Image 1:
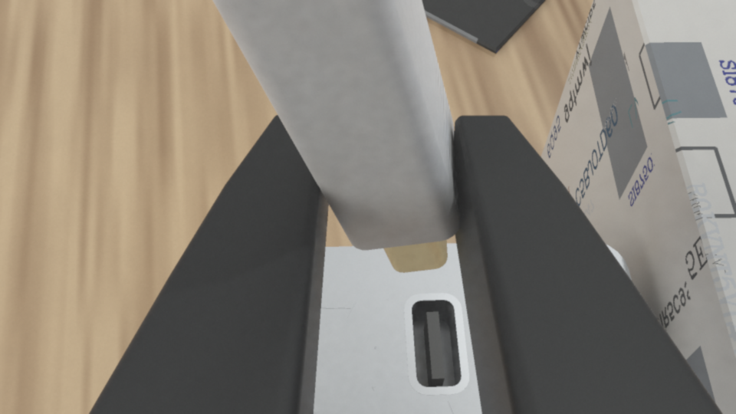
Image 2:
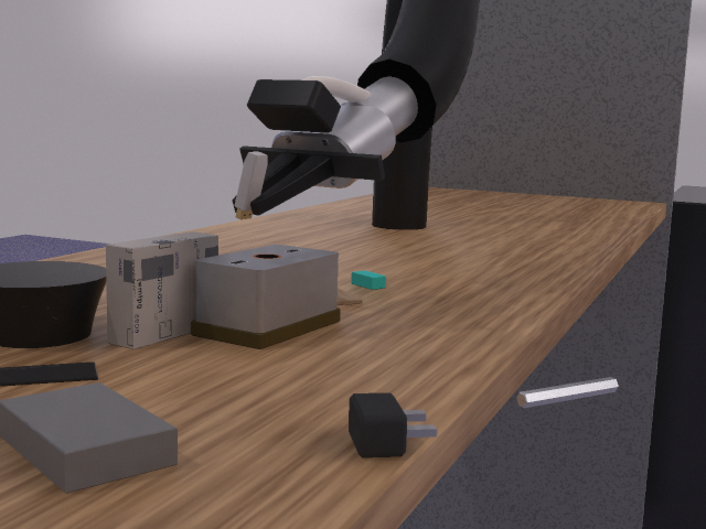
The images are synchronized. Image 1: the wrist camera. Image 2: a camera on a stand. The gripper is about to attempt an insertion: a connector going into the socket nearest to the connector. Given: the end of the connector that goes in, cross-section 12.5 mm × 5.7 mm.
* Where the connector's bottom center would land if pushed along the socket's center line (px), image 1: [404, 339]
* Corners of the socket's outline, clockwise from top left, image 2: [229, 263], [240, 260], [247, 261], [236, 264]
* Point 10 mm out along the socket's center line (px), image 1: [442, 312]
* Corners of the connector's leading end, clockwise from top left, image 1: [390, 172], [442, 164], [448, 268], [392, 275]
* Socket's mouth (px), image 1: [435, 342]
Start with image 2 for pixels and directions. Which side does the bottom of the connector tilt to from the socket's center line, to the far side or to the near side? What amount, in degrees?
Far side, 9.1°
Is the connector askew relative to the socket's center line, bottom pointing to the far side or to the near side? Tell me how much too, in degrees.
Far side, 9.1°
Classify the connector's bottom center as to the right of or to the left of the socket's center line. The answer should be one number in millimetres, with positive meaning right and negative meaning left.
+3
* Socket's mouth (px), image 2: [238, 262]
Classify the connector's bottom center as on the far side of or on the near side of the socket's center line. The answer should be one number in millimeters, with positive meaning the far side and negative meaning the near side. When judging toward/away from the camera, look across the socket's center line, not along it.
-3
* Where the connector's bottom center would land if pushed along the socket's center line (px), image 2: [243, 263]
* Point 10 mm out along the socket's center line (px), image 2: [238, 248]
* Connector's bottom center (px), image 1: [418, 218]
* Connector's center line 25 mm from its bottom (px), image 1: [354, 53]
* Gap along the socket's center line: 32 mm
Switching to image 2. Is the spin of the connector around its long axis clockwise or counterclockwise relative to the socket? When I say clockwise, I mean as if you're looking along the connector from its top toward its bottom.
Clockwise
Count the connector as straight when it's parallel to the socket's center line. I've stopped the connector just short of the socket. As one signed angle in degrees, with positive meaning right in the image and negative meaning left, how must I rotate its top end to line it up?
-11.6°
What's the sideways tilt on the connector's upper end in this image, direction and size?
Right, 11.6°
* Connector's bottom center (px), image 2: [243, 217]
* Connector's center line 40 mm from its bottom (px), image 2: [255, 163]
